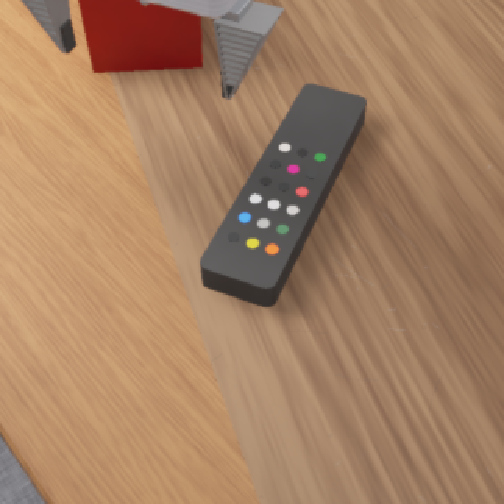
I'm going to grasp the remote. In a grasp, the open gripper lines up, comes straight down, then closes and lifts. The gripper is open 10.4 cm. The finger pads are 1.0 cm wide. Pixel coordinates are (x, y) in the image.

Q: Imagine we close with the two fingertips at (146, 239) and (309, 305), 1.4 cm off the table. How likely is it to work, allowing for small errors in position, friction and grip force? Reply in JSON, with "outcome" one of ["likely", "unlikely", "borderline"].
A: {"outcome": "likely"}
